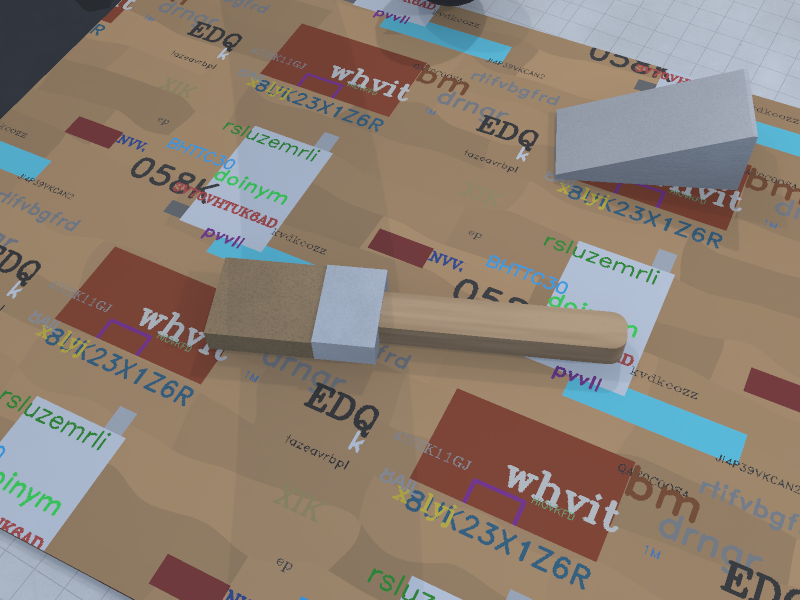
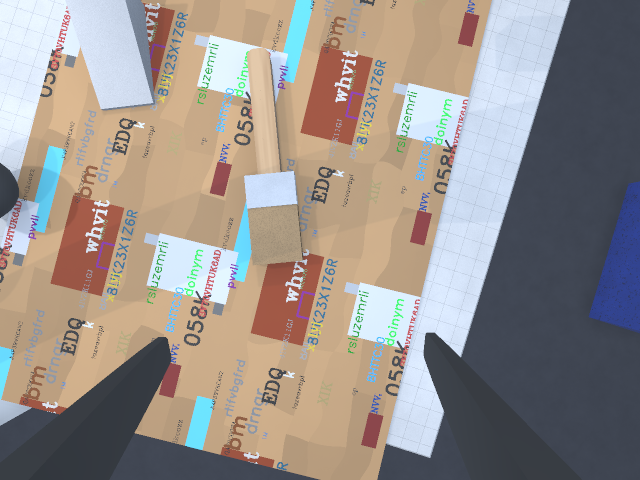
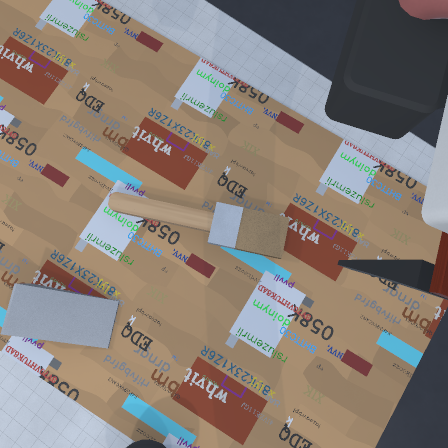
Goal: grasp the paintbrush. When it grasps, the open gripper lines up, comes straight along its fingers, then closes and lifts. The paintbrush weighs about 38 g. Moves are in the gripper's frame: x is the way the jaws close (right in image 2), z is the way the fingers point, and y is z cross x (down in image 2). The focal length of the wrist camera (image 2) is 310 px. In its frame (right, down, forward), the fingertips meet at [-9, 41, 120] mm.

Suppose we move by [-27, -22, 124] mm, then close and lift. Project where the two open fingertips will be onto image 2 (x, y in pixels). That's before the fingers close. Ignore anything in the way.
[204, 215] and [336, 212]

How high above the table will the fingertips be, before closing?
26 mm

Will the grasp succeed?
No.
